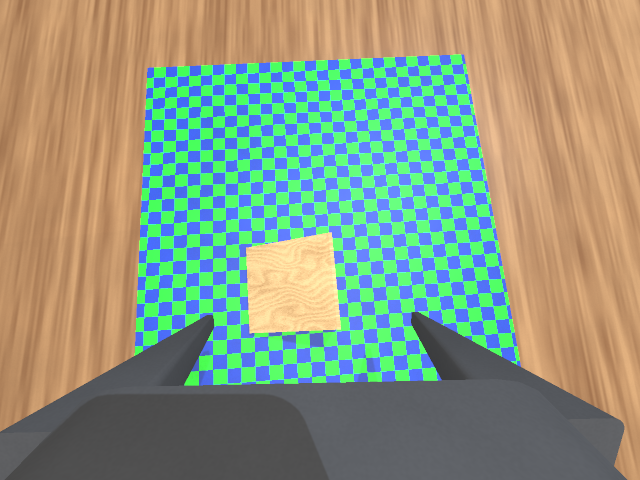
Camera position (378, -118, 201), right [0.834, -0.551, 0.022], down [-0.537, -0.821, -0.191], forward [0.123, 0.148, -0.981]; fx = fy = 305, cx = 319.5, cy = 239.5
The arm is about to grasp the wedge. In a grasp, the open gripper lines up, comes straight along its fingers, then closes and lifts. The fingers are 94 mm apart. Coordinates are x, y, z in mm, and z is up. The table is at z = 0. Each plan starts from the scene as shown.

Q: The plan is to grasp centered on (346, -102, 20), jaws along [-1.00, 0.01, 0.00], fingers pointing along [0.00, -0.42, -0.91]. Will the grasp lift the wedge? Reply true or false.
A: false

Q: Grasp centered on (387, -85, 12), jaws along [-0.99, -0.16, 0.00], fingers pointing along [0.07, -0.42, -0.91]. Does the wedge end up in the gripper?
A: No
